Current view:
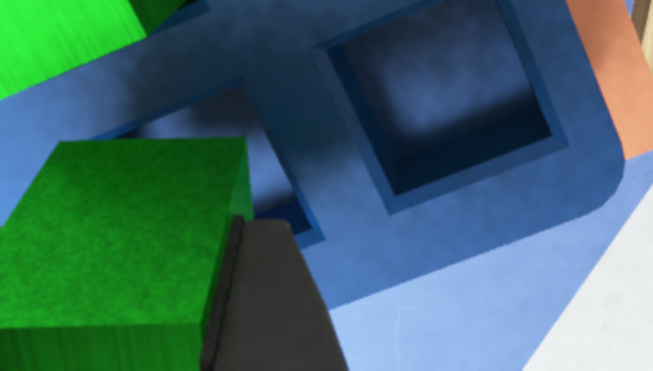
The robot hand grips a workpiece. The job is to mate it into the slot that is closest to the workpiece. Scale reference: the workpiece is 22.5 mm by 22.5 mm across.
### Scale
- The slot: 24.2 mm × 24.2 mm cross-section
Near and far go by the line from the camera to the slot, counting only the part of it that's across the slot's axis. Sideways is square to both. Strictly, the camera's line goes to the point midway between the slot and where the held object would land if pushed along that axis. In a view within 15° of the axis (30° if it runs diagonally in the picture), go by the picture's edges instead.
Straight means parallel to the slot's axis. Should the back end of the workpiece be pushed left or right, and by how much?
Left, 6°
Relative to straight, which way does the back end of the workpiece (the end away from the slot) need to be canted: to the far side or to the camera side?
Camera side
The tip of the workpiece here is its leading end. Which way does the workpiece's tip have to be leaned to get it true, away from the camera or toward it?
Away
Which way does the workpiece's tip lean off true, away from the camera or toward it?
Toward
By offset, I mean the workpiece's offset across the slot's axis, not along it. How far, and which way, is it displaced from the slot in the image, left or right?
2.8 mm left
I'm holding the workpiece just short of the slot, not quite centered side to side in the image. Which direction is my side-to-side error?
Leftward.
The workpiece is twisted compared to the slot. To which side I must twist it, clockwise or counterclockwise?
Counterclockwise
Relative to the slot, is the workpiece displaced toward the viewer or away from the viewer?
Toward the viewer
